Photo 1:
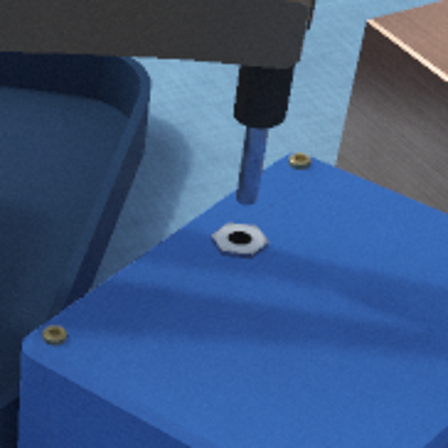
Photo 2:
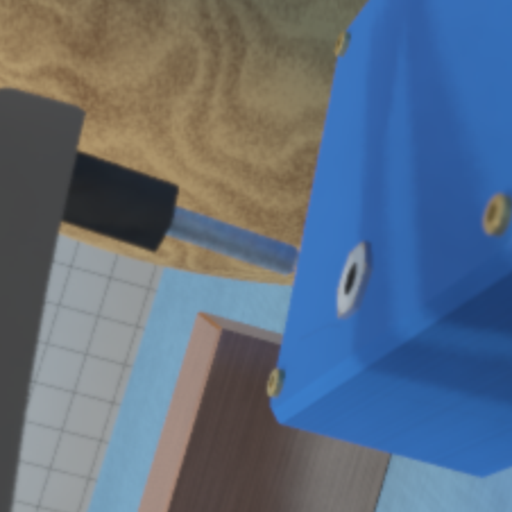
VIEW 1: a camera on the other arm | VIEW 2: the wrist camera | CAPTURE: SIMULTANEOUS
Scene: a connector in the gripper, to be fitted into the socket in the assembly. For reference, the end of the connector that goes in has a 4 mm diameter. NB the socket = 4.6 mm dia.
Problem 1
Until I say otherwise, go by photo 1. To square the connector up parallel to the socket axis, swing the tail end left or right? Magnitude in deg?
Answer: right, 0.6 deg
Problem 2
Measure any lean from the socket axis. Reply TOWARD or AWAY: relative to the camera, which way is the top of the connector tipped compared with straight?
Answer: TOWARD
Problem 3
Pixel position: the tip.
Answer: (246, 201)
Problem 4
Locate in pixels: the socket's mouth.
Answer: (240, 238)
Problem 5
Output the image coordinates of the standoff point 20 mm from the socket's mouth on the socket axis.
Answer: (256, 141)
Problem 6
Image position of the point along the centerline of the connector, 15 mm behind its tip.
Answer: (257, 129)
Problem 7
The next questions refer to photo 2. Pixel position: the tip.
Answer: (294, 262)
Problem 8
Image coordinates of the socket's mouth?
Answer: (350, 279)
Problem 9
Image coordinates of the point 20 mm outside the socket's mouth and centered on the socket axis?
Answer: (207, 236)
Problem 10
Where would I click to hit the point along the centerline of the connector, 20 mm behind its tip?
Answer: (150, 213)
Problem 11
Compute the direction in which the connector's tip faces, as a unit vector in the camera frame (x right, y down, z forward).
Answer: [0.91, 0.33, 0.24]
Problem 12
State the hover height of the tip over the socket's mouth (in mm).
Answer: 8 mm
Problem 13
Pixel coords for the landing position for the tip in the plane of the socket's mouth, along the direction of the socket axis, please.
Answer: (350, 279)
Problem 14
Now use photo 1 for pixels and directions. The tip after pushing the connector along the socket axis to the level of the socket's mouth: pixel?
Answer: (240, 238)
